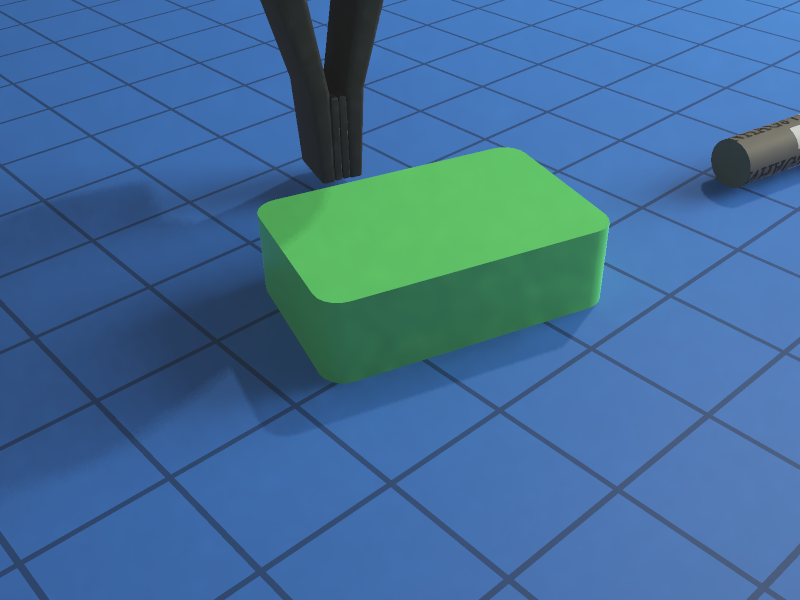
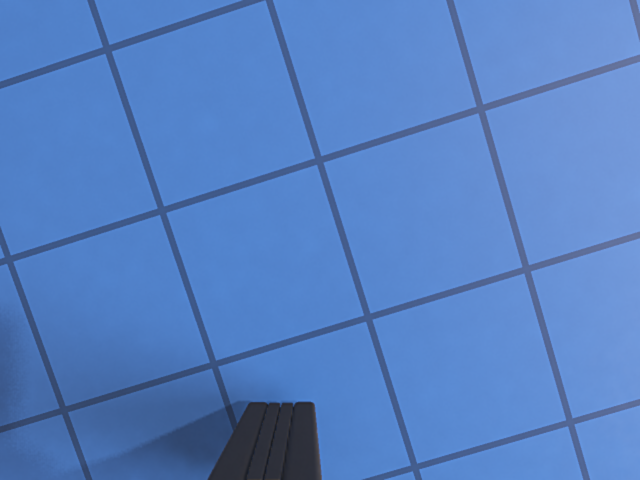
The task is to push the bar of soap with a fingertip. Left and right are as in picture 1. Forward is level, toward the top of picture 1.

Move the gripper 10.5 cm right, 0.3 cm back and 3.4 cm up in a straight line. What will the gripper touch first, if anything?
Nothing
